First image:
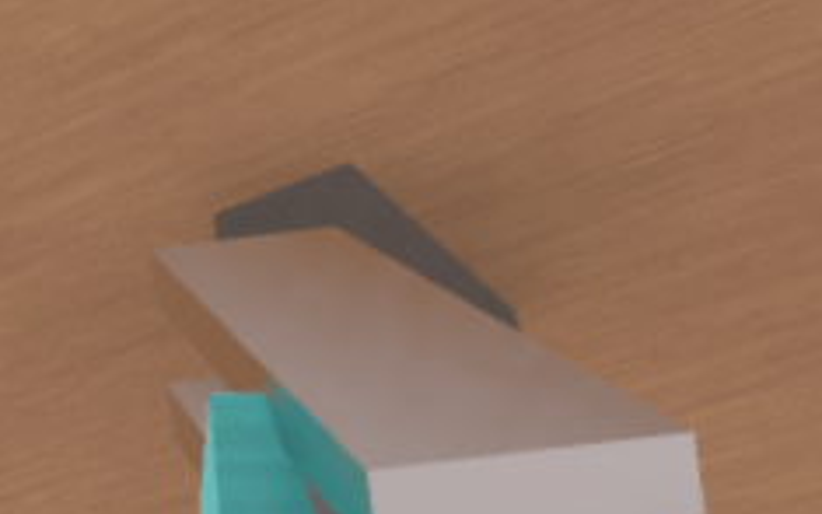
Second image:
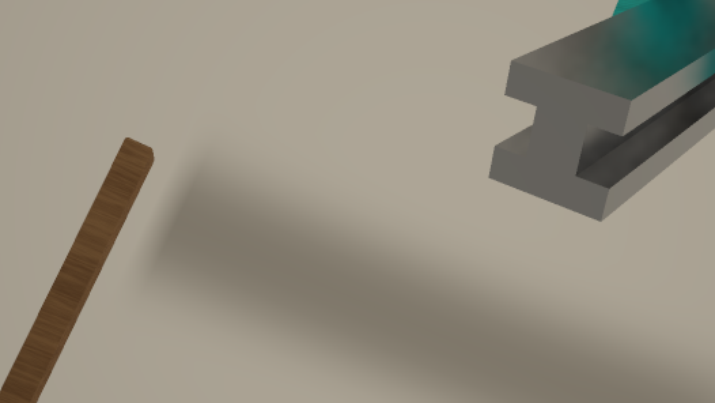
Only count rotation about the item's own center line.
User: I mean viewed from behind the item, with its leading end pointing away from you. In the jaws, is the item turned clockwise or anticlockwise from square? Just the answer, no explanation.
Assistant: Anticlockwise
